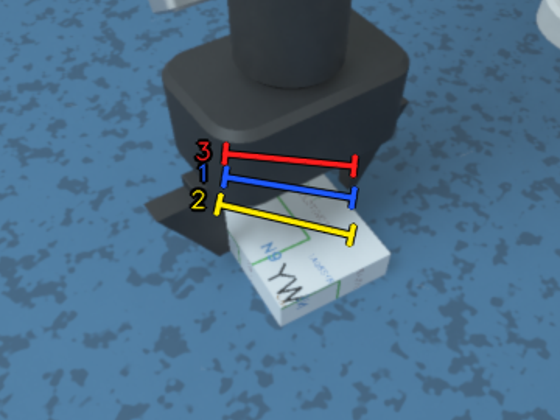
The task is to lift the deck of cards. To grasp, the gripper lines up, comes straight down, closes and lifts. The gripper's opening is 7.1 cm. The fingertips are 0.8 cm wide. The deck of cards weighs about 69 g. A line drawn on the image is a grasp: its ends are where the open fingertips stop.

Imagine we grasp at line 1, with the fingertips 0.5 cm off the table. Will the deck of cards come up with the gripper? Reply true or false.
false
